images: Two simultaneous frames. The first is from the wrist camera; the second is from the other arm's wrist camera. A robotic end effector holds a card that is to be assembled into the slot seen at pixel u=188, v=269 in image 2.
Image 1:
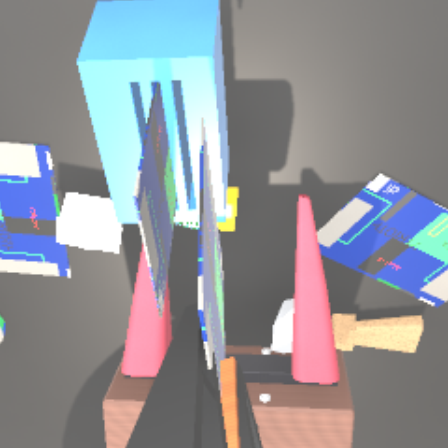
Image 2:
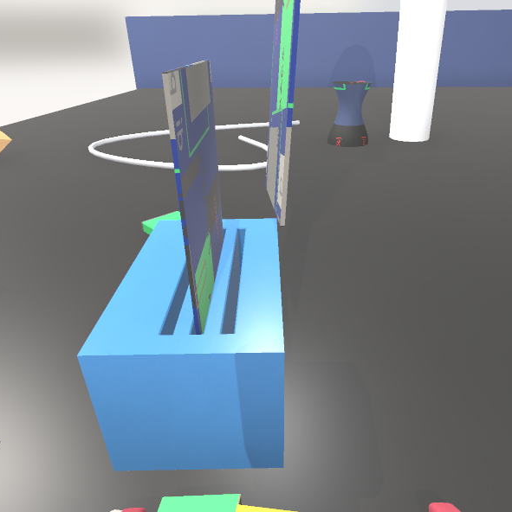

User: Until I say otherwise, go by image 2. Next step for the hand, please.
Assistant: Swing the card's rear end 5° to the left and 10° nearer to the camera, pivoting on its leading end. Twist it 3° clockwise, as seen from its rear end. Shift the card 23 mm to the left and 4 mm further from the camera. Then push it straight in.

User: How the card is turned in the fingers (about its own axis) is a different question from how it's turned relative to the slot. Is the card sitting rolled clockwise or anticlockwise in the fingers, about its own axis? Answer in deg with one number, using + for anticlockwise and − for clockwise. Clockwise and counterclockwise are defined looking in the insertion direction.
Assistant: -17
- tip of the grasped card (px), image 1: [212, 193]
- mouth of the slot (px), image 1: [147, 152]
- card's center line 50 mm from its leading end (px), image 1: [213, 293]
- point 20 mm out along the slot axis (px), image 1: [140, 191]
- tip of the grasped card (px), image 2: [272, 201]
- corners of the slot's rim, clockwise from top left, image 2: [198, 228], [206, 228], [172, 334], [159, 334]
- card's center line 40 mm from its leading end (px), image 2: [283, 22]
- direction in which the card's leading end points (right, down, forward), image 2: [-0.06, 0.95, 0.31]
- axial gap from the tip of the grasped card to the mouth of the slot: 20 mm
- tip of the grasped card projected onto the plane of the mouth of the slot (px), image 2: [273, 270]
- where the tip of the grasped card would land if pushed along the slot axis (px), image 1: [215, 153]

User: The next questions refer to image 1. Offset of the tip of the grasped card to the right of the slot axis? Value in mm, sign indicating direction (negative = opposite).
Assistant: 24

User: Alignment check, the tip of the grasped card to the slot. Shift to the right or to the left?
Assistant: left
